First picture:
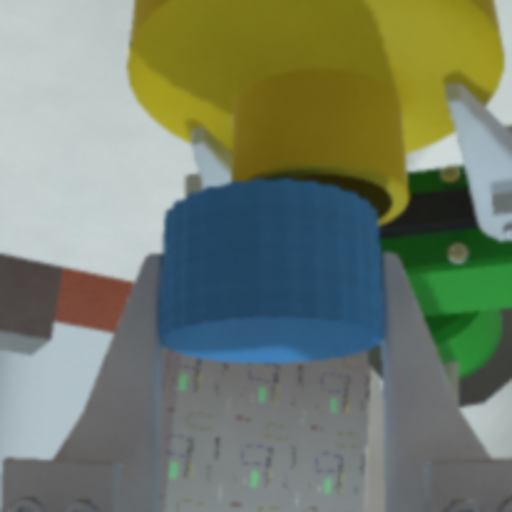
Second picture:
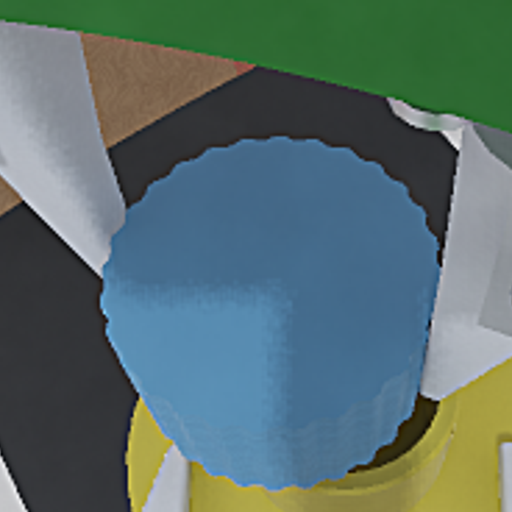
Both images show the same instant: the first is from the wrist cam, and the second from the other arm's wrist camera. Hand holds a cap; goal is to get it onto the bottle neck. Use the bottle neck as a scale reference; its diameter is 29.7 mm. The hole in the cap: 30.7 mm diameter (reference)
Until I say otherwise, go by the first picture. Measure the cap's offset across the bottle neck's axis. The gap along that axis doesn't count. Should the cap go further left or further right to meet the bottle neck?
right

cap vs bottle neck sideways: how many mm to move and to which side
8.1 mm, right
